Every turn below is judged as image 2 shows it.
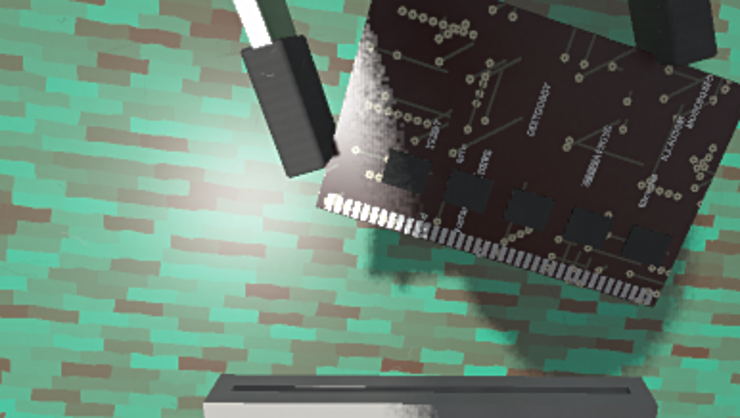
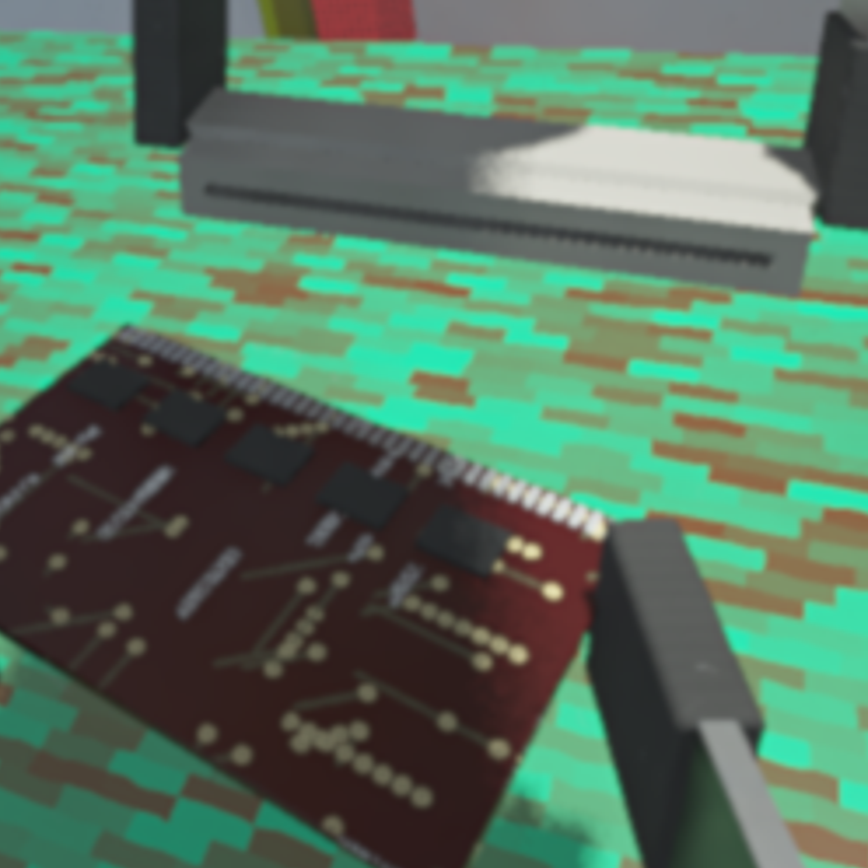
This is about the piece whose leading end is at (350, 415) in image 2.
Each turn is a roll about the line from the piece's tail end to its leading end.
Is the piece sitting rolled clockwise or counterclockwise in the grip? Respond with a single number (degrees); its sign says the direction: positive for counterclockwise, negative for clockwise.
0
